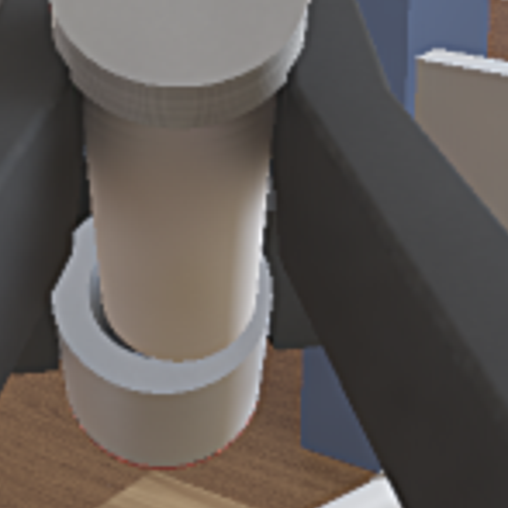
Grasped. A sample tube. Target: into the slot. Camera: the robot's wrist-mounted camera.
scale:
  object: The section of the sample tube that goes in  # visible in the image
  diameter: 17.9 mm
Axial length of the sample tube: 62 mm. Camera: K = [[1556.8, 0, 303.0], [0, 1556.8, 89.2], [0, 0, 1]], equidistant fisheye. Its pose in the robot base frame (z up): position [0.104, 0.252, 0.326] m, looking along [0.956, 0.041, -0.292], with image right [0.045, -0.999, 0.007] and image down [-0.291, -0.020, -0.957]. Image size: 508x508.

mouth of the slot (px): [162, 290]
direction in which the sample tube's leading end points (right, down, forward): [-0.07, 0.53, 0.84]
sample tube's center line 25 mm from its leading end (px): [178, 191]
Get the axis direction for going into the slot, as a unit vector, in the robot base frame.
[0.65, 0.10, -0.75]
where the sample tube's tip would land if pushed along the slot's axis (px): [178, 335]
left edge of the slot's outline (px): [88, 289]
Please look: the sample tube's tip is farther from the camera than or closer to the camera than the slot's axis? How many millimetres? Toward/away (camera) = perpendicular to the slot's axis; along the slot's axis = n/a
6.0 mm closer
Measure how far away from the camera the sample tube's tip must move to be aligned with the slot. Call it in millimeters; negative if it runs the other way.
6.0
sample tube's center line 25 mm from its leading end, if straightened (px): [181, 191]
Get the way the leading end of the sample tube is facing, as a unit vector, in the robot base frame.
[0.65, 0.09, -0.76]
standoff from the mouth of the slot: 12.2 mm
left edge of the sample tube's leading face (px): [109, 293]
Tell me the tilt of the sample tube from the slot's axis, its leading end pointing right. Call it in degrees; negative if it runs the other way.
1
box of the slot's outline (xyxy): [88, 225, 235, 358]
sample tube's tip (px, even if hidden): [179, 294]
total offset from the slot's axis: 6.4 mm
